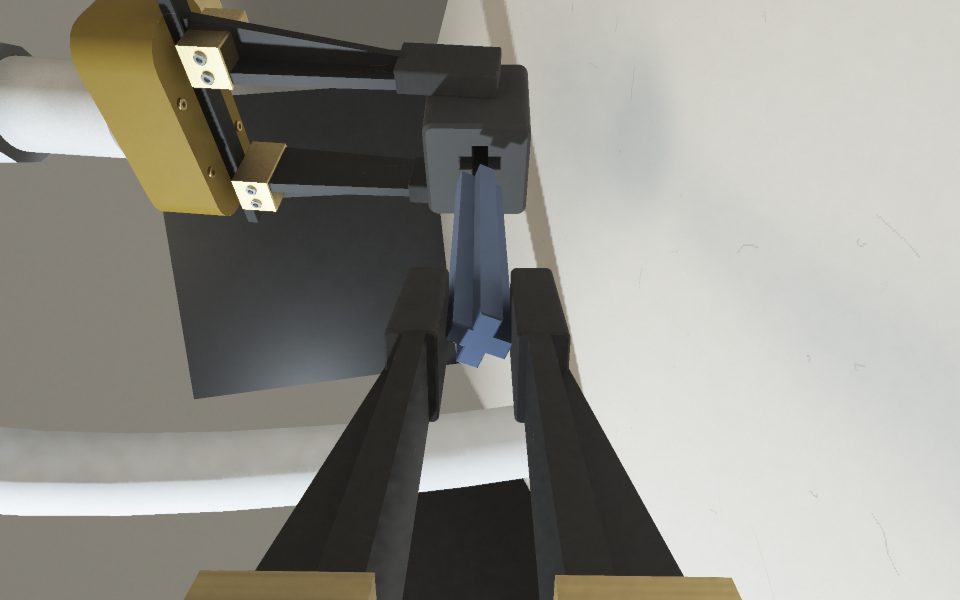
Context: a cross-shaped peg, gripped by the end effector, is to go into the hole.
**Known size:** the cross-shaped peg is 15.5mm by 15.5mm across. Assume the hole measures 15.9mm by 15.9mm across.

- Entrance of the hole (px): (480,163)
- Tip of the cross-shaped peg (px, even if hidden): (479,185)
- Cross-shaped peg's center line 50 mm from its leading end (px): (479,248)
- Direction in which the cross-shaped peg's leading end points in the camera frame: [0.00, -0.54, 0.84]
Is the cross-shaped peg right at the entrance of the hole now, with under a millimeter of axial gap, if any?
No
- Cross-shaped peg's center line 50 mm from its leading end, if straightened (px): (476,290)
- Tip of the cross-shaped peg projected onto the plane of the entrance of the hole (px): (479,158)
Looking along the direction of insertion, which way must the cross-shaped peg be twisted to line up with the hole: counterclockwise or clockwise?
counterclockwise
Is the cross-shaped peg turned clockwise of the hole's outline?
Yes.
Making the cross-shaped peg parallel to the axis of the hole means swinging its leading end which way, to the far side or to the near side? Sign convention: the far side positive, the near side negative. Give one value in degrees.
-19.0
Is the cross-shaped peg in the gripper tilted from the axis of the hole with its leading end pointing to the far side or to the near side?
Far side
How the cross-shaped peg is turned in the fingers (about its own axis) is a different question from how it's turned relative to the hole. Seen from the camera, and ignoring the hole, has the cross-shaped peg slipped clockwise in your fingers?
Yes
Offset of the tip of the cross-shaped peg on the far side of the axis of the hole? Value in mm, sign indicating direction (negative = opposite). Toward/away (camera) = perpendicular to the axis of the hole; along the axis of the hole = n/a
-2.3
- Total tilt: 19.0°
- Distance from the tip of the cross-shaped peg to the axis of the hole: 2.3 mm
